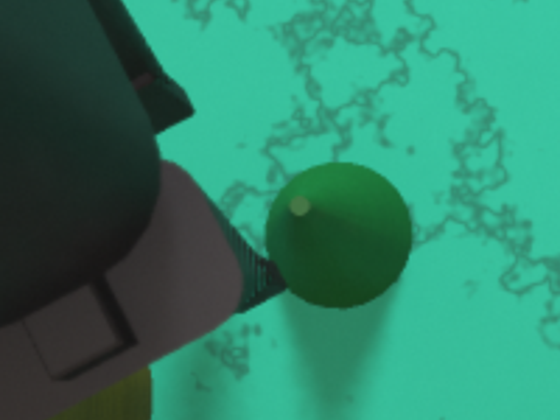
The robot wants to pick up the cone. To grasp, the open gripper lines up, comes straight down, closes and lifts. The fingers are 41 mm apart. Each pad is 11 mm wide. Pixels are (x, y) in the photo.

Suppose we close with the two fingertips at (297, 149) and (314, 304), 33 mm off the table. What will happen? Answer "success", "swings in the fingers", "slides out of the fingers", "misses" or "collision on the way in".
success
